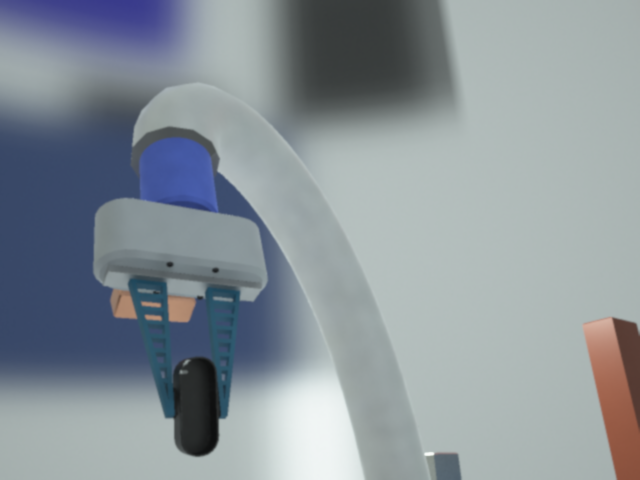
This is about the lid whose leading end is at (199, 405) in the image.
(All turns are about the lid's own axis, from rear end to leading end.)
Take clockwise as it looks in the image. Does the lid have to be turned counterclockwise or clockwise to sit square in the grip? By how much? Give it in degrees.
6° clockwise
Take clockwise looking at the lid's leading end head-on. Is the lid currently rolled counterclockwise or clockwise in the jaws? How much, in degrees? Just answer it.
6° counterclockwise
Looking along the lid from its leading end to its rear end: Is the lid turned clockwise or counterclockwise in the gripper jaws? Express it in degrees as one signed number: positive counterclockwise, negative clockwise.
6
